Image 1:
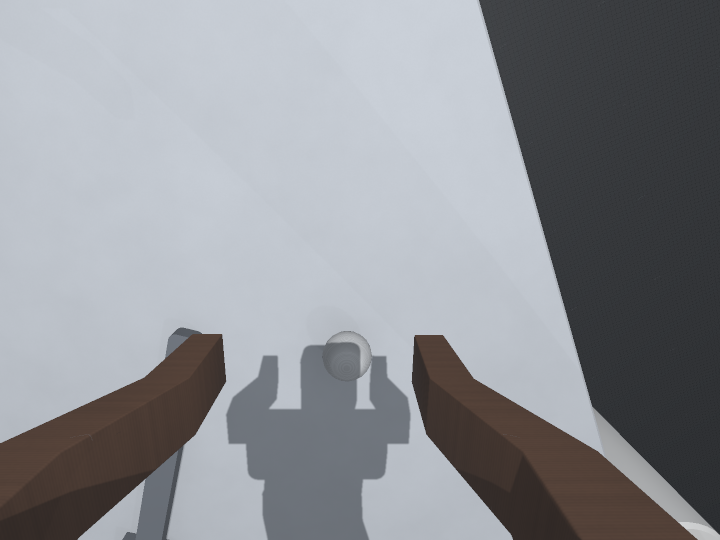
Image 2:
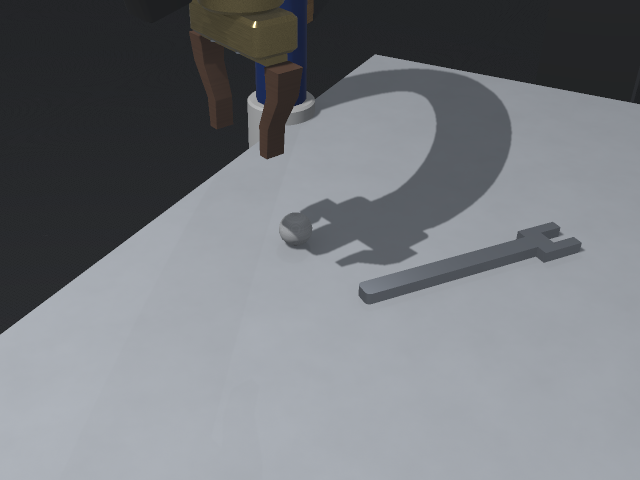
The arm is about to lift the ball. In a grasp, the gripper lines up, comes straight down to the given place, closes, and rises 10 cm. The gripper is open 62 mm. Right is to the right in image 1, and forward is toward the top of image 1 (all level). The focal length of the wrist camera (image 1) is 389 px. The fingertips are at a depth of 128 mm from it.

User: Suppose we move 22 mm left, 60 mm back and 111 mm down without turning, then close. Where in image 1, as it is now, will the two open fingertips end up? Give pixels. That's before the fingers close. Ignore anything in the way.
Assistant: [252, 359] and [349, 360]

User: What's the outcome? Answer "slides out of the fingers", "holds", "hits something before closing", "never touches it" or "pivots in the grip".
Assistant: hits something before closing

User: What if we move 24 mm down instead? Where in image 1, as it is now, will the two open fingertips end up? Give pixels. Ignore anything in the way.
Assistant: [244, 328] and [403, 329]

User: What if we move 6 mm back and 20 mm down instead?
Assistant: [242, 348] and [404, 349]

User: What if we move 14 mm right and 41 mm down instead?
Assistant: [286, 312] and [430, 313]

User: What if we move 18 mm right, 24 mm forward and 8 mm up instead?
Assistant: [271, 297] and [481, 299]

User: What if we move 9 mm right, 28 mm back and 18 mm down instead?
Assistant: [269, 401] and [427, 401]

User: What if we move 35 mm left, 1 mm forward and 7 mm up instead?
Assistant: [103, 368] and [305, 369]

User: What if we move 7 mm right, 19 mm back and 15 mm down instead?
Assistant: [259, 384] and [422, 385]

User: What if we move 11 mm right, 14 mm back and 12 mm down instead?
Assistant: [267, 376] and [435, 377]
